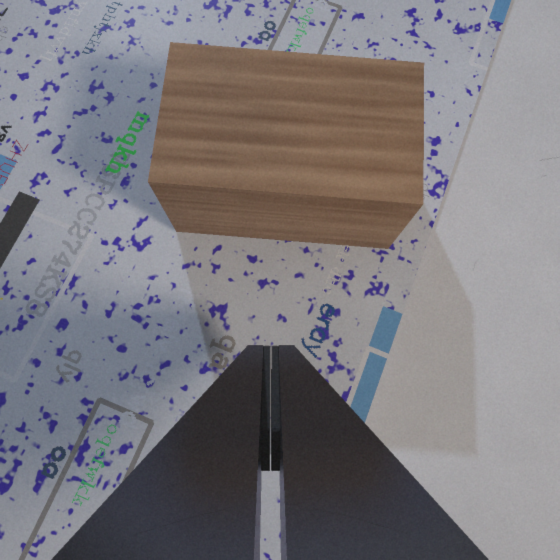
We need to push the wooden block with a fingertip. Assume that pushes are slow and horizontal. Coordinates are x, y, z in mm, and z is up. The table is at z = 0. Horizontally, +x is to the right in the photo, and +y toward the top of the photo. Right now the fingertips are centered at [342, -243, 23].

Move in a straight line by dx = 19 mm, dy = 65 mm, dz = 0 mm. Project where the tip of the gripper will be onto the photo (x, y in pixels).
[327, 167]

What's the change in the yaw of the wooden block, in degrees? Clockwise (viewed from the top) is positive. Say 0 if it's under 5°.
-19

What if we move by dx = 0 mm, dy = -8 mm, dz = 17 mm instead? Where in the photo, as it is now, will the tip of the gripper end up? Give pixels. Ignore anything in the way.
[270, 388]
